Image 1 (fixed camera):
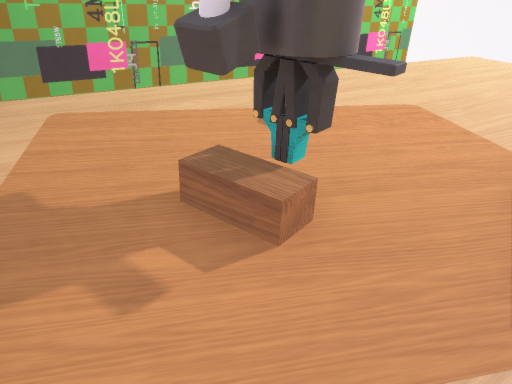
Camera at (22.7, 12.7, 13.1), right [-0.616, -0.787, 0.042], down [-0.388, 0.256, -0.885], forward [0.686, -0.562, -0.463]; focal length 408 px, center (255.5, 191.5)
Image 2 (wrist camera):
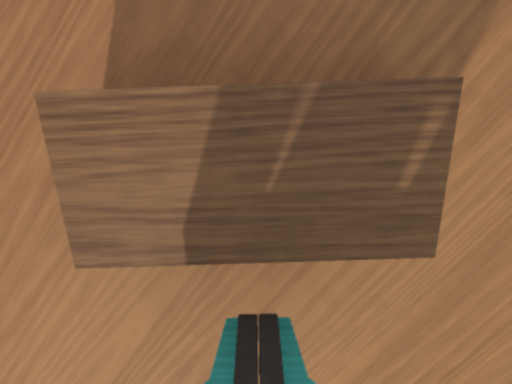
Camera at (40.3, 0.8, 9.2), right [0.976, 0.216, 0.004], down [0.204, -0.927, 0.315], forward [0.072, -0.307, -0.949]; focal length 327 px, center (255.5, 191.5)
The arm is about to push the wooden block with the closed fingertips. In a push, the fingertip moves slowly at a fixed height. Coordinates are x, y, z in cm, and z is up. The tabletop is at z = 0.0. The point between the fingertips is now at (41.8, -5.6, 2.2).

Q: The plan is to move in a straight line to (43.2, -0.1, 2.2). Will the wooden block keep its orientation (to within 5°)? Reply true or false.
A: false
